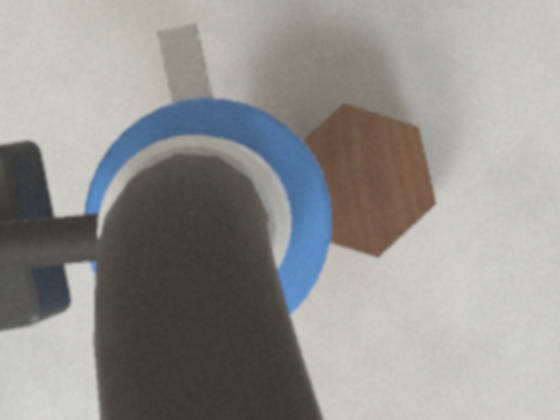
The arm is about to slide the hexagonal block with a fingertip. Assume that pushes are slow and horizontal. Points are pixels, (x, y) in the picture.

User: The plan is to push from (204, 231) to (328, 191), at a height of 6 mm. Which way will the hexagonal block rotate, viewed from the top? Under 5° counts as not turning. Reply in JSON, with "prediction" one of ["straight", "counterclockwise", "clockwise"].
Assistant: {"prediction": "straight"}
